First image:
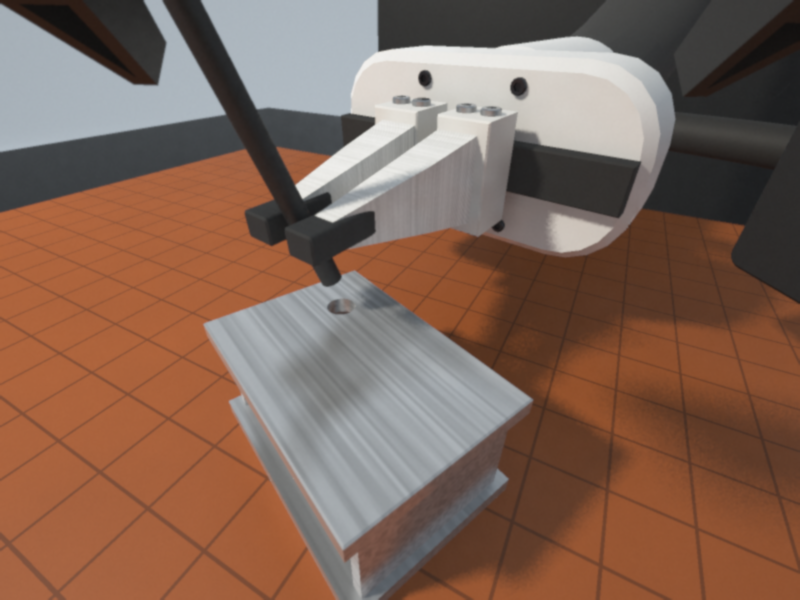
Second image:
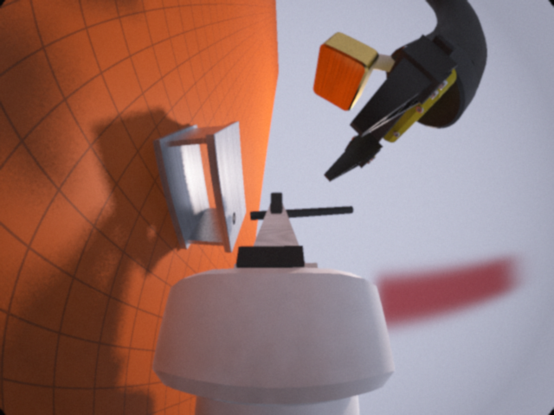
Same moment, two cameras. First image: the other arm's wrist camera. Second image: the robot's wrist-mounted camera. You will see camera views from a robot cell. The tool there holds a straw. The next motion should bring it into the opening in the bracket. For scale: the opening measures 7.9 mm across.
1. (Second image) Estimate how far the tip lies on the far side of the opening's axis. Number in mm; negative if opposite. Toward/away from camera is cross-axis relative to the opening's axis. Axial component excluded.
2
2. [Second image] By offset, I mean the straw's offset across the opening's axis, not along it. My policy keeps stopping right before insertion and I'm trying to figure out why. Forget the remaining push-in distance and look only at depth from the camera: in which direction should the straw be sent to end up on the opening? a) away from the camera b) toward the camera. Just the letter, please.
b
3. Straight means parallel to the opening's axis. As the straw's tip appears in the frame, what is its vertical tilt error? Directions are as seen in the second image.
Tip tilted down
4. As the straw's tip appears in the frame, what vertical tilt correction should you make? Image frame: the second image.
Tip tilted up
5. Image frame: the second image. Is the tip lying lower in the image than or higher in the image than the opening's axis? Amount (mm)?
2 mm higher
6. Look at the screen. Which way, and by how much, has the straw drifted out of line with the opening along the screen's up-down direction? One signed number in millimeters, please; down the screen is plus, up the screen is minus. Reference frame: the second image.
-2 mm
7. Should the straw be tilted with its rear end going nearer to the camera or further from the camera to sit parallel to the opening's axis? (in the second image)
Nearer
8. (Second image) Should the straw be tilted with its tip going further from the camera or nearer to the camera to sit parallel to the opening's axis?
Further
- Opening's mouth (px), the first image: [341, 306]
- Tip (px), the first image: [331, 279]
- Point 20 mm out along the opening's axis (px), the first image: [336, 241]
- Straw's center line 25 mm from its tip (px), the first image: [286, 194]
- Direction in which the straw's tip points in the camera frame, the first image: [0.30, 0.72, 0.63]
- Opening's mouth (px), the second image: [234, 218]
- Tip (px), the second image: [250, 215]
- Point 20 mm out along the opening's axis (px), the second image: [266, 219]
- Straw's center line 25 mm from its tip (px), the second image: [289, 213]
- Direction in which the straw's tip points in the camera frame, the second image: [-0.96, 0.05, -0.27]
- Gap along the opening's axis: 10 mm
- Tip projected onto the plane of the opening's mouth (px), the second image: [234, 215]
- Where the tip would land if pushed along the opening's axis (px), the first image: [334, 310]
